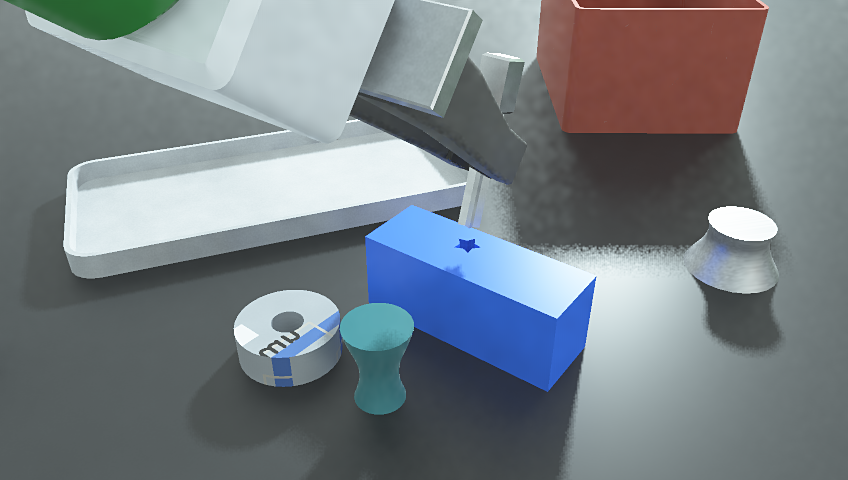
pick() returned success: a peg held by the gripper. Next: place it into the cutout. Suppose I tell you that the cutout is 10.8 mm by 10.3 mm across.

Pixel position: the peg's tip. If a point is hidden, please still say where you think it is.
[468, 224]
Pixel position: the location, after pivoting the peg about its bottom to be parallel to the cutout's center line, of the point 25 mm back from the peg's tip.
[470, 168]
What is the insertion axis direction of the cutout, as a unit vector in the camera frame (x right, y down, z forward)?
[0.00, 0.83, 0.55]
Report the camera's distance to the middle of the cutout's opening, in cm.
29.2 cm
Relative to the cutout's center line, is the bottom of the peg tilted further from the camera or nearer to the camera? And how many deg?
14° nearer
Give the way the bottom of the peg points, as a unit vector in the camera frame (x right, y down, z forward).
[-0.18, 0.93, 0.33]
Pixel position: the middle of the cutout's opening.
[467, 245]
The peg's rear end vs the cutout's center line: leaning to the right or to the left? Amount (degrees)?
9° right
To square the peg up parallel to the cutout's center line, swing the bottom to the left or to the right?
Right
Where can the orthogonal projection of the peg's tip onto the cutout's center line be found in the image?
[468, 224]
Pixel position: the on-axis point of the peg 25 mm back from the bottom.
[481, 163]
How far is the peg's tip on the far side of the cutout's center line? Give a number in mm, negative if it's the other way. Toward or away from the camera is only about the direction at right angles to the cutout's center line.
-0.1
